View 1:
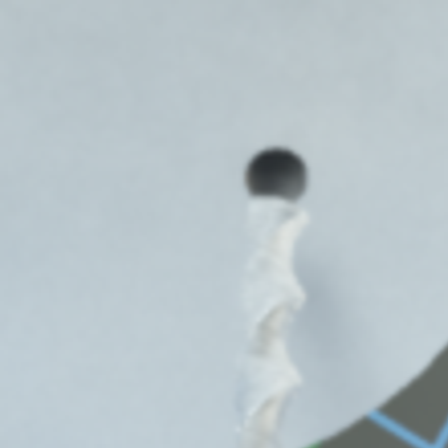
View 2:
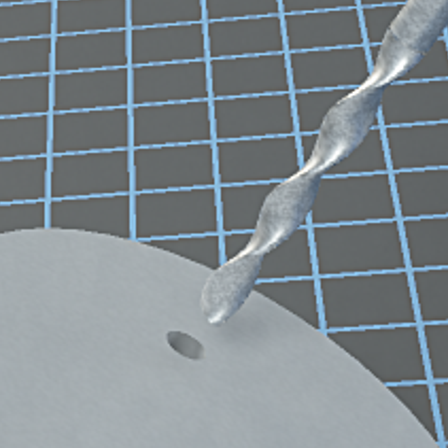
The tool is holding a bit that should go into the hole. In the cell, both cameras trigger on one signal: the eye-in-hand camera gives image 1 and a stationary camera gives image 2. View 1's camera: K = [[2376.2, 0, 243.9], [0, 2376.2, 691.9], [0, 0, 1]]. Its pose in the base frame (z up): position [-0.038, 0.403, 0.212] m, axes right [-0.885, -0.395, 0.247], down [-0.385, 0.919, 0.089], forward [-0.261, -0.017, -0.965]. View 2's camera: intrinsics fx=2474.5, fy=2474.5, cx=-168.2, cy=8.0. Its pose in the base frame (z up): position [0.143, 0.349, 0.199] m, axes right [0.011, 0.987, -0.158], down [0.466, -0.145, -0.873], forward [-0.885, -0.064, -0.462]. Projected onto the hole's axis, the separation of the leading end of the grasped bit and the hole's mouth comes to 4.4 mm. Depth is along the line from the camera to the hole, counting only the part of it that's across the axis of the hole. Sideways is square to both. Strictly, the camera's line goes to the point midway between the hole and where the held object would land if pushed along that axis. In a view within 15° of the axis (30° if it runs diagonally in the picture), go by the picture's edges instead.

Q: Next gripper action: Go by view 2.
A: Tilt the bit's back end 4.7° left and 2.3° closer to the camera, pivoting on its leading end. Shift the bit 1 mm closer to the camera. Then push it straight in.
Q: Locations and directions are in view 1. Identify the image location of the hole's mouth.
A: [276, 178]
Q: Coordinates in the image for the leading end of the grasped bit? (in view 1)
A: [278, 211]
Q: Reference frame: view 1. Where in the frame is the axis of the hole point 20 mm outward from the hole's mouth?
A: [280, 293]
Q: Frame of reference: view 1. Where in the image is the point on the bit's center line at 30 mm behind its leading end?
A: [264, 439]
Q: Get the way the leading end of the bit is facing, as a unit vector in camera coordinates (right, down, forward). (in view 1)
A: [0.04, -0.63, 0.78]
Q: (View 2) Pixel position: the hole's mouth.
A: [186, 345]
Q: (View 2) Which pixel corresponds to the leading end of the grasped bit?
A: [209, 312]
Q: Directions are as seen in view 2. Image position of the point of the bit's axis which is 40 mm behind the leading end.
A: [426, 14]
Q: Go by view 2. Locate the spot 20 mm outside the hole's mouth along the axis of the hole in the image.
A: [274, 196]
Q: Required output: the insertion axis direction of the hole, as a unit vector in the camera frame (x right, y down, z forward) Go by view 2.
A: [-0.39, 0.82, 0.43]
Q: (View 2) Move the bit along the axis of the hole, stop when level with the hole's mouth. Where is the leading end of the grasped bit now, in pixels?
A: [190, 344]
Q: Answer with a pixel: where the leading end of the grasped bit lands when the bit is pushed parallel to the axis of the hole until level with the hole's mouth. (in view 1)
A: [277, 187]
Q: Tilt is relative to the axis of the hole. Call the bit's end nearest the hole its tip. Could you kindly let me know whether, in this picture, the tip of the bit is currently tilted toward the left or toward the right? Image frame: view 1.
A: The tip is tilted toward the right.
